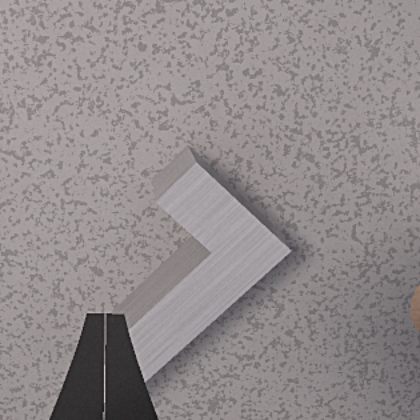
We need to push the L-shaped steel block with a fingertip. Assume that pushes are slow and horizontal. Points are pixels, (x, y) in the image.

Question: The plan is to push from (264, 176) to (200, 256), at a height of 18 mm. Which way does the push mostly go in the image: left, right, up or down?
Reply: down

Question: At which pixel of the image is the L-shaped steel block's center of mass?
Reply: (178, 280)

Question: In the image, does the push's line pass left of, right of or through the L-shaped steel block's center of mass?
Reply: Through it

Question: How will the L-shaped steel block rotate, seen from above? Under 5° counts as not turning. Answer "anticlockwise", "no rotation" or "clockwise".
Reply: no rotation
